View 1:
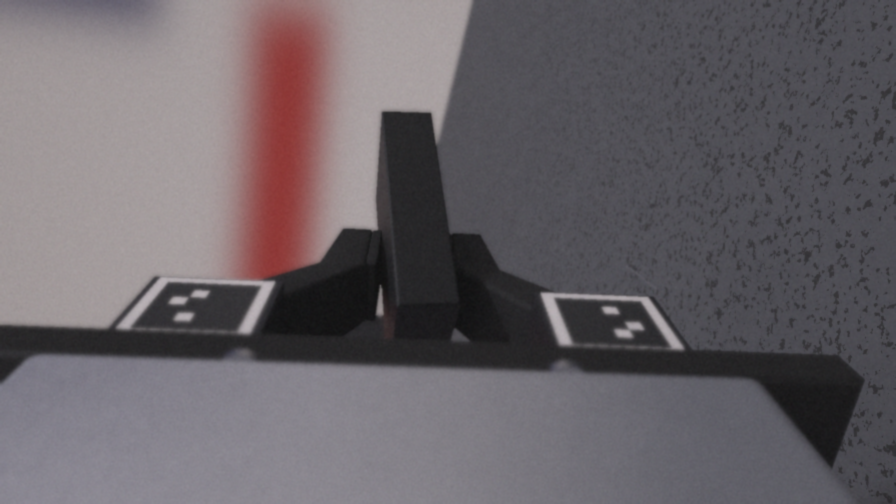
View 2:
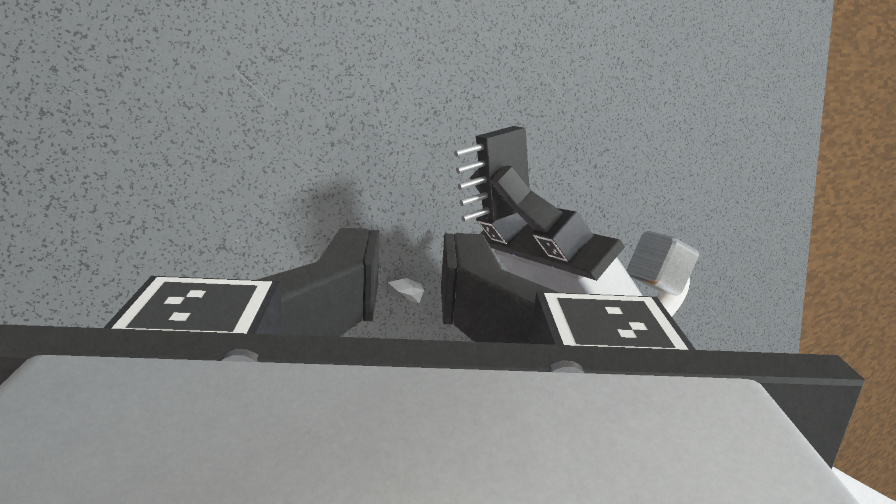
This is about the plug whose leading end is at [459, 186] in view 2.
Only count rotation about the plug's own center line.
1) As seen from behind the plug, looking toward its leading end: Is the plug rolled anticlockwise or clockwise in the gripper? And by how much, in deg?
Anticlockwise, 7°
